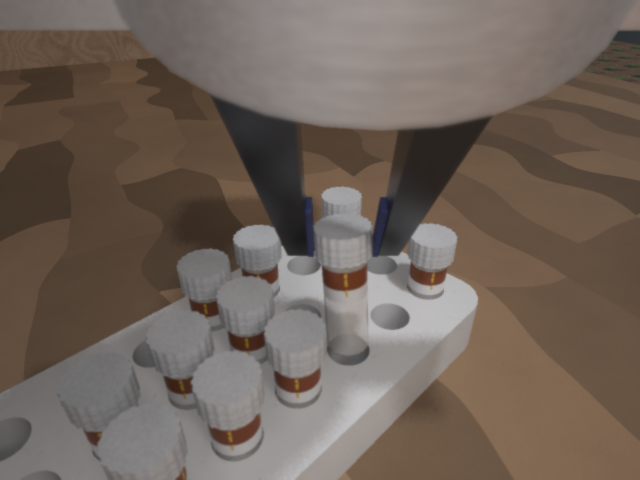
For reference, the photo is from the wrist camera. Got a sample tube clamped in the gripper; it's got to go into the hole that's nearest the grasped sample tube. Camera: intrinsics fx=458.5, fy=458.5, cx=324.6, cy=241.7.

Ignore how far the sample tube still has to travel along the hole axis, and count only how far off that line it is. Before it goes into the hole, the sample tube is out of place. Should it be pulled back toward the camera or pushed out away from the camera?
Pulled back
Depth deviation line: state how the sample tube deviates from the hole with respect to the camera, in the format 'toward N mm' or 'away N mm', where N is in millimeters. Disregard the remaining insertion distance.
away 1 mm
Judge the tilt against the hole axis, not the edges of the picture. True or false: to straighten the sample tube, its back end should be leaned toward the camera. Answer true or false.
true
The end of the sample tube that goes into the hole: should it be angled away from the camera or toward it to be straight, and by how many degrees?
Away from the camera, 5°
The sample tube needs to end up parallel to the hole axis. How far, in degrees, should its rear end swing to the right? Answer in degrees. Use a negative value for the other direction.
4
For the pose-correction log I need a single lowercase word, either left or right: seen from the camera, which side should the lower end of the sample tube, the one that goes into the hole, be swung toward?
left
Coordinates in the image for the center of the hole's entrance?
x=348, y=349
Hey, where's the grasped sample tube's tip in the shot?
x=348, y=343
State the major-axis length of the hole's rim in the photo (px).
43 px
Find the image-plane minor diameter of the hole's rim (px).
31 px
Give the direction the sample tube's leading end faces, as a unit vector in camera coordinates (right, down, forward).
[0.06, 0.88, 0.47]
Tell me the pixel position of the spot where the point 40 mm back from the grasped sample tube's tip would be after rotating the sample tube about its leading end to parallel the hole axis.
x=351, y=243
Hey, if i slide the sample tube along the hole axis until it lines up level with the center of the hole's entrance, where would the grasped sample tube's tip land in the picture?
x=348, y=347
